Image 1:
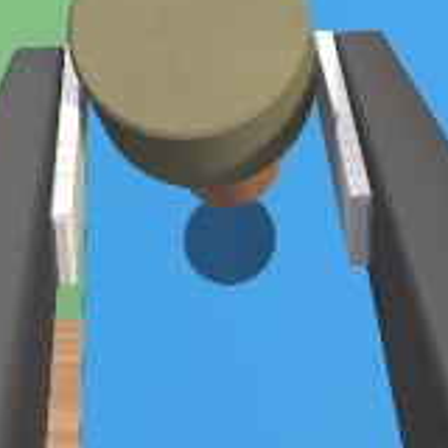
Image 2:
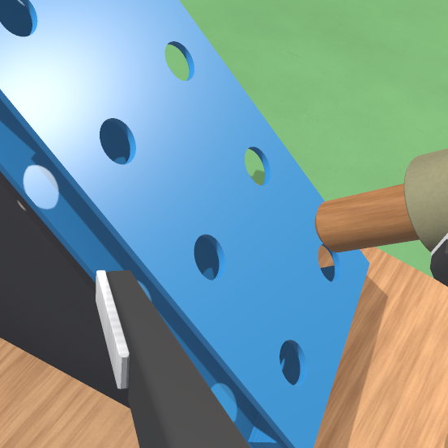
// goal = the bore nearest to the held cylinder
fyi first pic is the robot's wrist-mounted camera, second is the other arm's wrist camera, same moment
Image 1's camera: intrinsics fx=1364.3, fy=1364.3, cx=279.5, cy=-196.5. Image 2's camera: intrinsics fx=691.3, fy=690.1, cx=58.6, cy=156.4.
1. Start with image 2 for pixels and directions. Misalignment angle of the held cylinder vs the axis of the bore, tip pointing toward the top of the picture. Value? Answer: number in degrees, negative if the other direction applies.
2
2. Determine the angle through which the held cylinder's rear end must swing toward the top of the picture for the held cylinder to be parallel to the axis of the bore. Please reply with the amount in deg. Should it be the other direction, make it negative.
2
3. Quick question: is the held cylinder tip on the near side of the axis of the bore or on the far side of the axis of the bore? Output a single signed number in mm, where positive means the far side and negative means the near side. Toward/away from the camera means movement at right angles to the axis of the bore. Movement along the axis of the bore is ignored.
1
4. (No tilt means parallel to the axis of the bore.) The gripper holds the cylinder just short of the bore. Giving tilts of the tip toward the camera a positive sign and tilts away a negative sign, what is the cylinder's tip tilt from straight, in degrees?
-4°
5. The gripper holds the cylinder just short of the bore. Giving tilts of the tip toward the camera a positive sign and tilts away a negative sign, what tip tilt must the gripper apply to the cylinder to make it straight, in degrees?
+4°
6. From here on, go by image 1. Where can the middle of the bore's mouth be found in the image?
(229, 237)
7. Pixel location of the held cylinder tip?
(230, 158)
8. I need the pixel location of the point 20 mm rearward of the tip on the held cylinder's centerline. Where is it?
(214, 105)
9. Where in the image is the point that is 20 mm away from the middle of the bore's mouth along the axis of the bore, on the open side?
(227, 201)
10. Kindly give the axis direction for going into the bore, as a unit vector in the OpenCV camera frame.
[-0.02, 0.52, 0.85]
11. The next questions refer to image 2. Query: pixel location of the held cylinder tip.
(327, 227)
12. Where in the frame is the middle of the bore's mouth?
(209, 257)
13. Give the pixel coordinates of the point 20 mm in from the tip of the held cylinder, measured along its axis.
(399, 213)
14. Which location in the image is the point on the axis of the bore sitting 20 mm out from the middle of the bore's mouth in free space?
(264, 244)
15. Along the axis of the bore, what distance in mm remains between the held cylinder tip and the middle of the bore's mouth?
40 mm
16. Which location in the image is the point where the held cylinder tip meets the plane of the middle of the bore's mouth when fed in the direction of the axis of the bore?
(210, 255)
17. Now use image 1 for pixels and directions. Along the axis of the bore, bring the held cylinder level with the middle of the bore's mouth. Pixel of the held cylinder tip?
(234, 236)
